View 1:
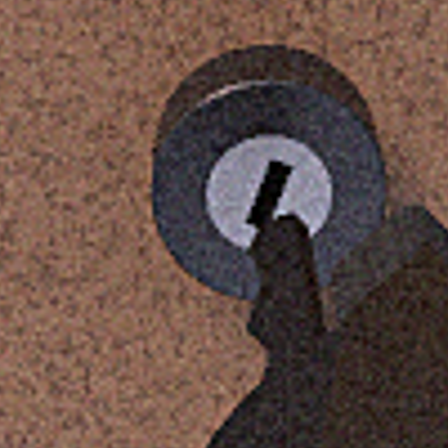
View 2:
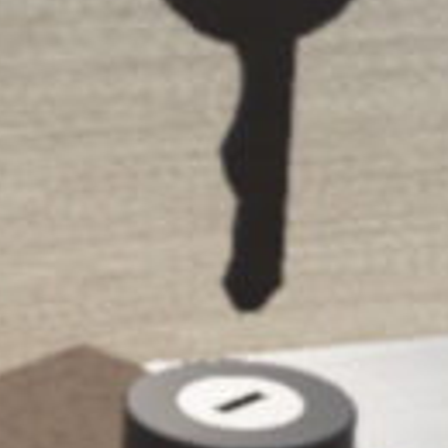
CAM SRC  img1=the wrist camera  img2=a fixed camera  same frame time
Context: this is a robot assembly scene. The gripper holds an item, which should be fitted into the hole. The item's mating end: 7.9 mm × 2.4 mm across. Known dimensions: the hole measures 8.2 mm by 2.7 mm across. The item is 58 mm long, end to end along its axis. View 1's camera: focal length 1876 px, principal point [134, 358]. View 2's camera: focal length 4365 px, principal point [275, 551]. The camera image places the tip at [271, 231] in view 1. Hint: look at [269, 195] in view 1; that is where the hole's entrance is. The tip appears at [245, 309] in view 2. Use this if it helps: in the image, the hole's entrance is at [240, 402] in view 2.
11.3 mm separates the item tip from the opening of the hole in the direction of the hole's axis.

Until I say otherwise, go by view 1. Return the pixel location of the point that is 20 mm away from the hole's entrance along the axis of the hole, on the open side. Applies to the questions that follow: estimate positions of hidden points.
[275, 263]

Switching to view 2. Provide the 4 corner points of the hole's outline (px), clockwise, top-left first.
[207, 408], [256, 389], [274, 396], [225, 415]

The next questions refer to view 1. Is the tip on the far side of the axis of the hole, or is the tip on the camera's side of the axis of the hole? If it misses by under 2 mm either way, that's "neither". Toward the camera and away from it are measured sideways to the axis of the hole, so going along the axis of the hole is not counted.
neither

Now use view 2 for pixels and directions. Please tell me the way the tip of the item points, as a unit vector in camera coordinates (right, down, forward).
[-0.05, 0.88, 0.47]

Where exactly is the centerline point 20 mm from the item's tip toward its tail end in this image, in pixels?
[254, 142]

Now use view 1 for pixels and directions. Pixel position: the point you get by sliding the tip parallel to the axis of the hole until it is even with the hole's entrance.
[268, 194]

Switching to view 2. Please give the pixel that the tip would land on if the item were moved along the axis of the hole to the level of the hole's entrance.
[240, 402]

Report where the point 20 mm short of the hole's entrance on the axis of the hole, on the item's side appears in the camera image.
[249, 235]

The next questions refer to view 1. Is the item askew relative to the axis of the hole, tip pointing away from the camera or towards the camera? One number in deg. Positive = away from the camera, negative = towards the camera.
-3

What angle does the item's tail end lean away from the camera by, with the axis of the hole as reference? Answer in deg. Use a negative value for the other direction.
3

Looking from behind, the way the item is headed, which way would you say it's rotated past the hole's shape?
Clockwise.

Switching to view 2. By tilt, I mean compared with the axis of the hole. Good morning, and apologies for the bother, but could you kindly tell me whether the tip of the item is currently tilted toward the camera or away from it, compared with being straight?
Away

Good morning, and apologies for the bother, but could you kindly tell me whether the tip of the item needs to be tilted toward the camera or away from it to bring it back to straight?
Toward
